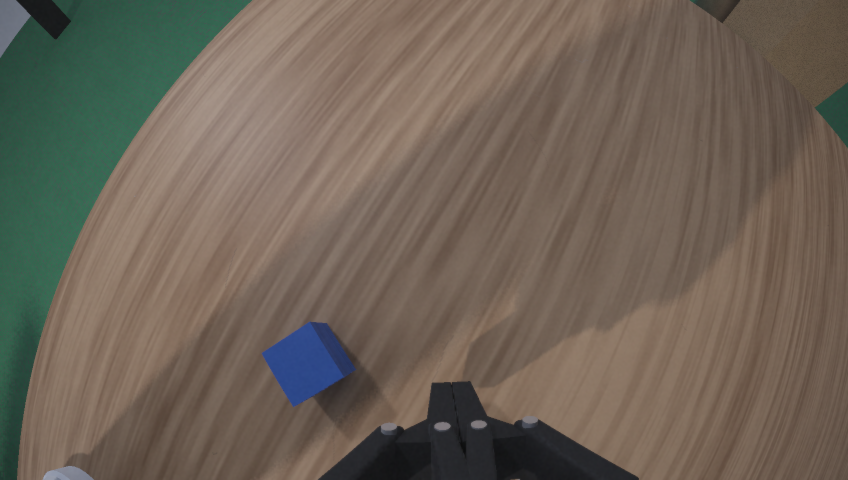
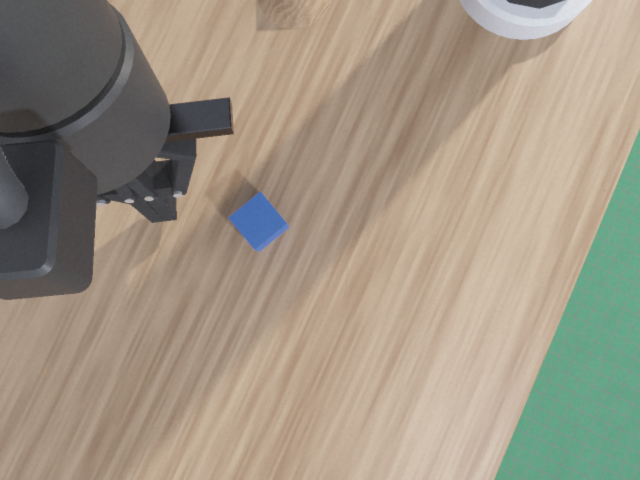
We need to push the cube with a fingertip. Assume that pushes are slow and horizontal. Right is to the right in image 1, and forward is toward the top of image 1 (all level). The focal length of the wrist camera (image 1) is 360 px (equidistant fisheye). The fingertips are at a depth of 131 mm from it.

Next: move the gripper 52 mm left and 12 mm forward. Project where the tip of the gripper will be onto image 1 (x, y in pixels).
(321, 367)

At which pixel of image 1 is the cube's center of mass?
(310, 362)

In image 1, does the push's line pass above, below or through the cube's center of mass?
Through it

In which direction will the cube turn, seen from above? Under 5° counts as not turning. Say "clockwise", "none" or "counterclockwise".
none

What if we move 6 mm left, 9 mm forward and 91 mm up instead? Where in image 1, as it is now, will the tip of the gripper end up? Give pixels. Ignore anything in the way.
(454, 464)
